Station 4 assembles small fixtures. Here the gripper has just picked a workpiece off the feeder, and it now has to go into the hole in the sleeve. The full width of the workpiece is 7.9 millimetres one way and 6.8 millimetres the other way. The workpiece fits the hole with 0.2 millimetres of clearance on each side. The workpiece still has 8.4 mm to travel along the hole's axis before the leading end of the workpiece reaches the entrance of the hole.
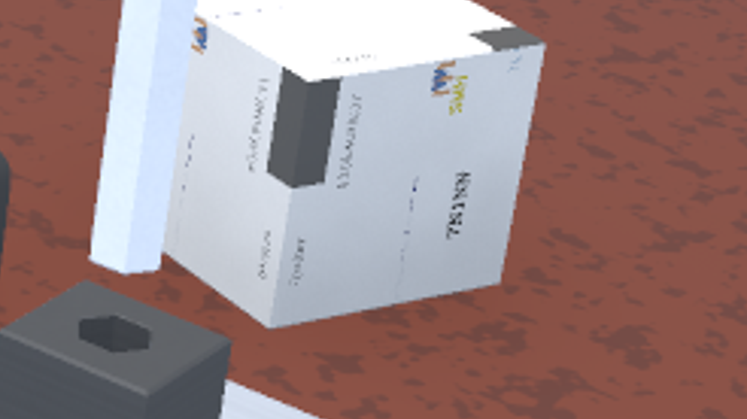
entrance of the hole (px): [115, 332]
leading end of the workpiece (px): [124, 259]
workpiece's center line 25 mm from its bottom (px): [155, 30]
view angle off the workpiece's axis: 64°
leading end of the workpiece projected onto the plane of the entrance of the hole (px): [114, 333]
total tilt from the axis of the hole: 0°
